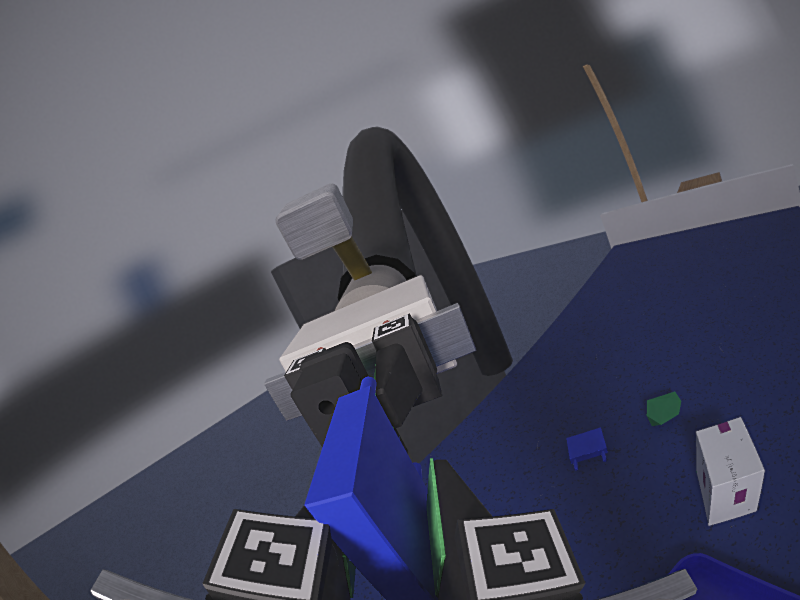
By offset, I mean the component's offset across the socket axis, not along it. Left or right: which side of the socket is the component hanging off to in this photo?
right

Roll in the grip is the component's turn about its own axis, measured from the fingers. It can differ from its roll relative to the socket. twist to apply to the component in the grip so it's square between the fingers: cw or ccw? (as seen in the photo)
cw

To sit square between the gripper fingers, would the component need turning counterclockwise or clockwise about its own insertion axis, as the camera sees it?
Clockwise

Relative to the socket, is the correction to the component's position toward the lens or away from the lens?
Away from the lens

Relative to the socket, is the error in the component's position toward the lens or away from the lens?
Toward the lens

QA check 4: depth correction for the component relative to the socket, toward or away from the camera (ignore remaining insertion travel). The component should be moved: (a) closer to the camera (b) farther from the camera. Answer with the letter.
b

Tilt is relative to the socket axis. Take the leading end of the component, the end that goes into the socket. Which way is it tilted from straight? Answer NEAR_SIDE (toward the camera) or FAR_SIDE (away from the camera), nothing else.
FAR_SIDE

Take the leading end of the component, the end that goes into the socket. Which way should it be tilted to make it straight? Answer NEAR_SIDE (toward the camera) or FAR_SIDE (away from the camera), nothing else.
NEAR_SIDE

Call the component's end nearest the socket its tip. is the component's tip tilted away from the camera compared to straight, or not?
yes
